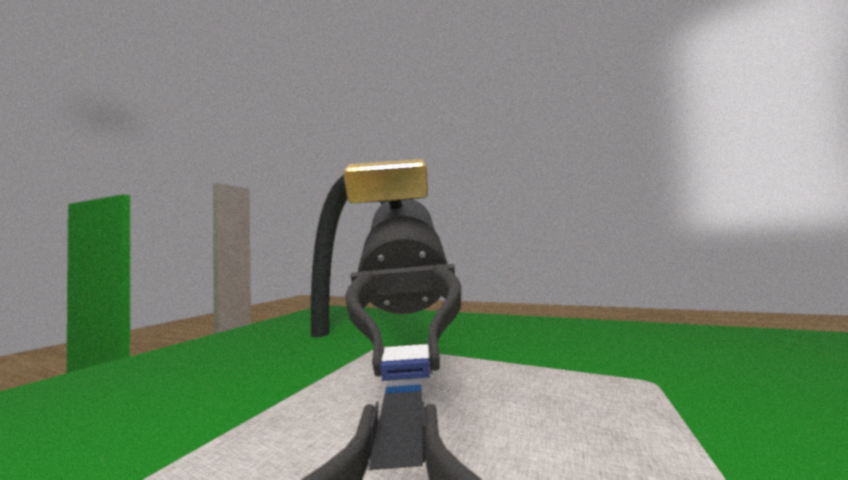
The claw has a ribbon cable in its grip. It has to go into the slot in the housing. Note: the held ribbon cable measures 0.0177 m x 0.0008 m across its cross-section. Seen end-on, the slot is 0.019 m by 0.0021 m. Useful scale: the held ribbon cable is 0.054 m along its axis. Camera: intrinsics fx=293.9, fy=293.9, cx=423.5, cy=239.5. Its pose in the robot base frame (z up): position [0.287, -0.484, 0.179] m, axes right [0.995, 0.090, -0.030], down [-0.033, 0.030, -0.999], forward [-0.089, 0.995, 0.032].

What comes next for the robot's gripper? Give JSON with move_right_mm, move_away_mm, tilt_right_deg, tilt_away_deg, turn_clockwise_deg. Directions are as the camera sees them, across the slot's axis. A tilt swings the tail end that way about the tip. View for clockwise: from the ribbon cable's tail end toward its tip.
{"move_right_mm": 0.0, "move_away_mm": -1.2, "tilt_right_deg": 0, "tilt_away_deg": 0, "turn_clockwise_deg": 0}

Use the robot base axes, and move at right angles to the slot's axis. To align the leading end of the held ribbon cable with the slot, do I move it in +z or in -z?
+z

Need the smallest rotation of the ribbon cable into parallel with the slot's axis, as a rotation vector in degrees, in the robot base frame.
[0, 0, 0]

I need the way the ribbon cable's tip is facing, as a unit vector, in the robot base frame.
[-0.10, 0.99, 0.06]

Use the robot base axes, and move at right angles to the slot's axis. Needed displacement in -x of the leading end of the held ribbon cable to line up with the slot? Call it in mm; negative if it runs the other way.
-0.2

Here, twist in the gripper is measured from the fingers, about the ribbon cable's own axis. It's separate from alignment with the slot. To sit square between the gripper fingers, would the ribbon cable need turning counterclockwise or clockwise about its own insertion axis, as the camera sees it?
Clockwise

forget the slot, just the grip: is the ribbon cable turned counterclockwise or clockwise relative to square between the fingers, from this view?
counterclockwise
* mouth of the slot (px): x=405, y=371
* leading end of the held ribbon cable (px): x=404, y=382
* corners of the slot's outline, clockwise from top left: x=387, y=370, x=422, y=368, x=423, y=372, x=387, y=374
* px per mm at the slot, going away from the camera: 1.8
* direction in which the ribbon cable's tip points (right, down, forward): [-0.02, -0.03, 1.00]
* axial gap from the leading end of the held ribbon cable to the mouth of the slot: 8.8 mm
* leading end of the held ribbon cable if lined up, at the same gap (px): x=404, y=379
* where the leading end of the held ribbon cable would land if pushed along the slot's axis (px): x=405, y=373
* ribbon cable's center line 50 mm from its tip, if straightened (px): x=396, y=458
